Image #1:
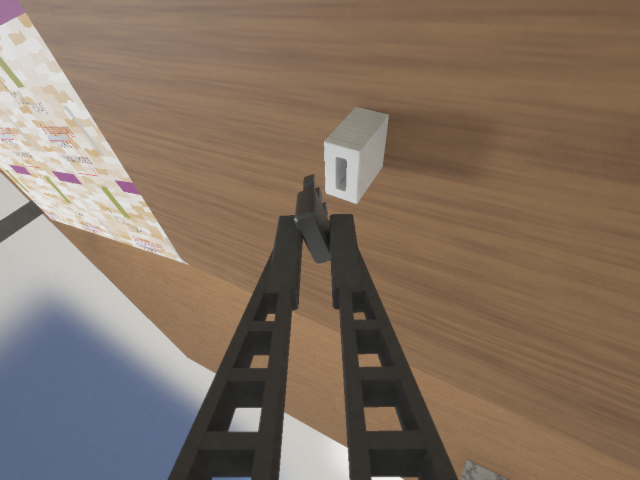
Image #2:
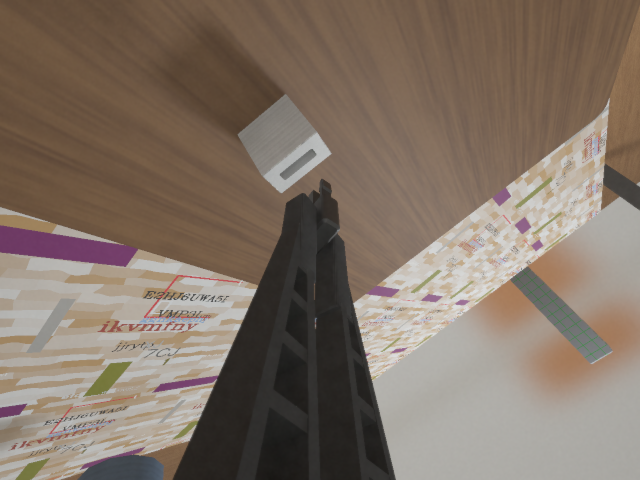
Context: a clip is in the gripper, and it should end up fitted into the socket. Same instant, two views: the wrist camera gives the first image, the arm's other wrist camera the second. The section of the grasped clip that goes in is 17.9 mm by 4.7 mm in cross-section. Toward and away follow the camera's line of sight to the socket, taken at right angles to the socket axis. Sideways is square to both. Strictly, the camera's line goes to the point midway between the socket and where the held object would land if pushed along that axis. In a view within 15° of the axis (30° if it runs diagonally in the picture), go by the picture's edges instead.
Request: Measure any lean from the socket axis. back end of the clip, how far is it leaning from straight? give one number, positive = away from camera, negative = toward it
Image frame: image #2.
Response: -28.7°

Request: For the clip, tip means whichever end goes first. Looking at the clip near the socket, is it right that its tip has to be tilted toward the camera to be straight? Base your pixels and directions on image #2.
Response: Yes

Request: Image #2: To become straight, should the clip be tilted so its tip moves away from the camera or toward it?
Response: It should be tilted so its tip moves toward the camera.

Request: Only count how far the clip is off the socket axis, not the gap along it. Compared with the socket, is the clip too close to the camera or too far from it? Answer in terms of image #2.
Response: Too far

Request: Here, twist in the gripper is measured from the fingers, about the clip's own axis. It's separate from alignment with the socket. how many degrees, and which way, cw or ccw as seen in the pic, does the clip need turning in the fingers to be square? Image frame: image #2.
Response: 19.1° cw

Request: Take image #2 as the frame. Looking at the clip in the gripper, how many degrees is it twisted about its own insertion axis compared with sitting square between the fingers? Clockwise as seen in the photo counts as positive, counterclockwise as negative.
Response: -19.1°

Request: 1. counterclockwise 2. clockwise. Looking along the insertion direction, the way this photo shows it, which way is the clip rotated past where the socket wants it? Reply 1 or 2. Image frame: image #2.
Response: 1

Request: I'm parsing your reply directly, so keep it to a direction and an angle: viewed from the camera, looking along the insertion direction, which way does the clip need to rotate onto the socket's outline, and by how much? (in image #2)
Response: clockwise 22.1°

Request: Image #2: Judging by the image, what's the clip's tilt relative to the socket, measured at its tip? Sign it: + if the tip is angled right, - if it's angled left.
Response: 16.1°

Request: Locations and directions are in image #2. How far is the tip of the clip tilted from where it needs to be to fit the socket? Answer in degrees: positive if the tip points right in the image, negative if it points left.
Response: +16.1°
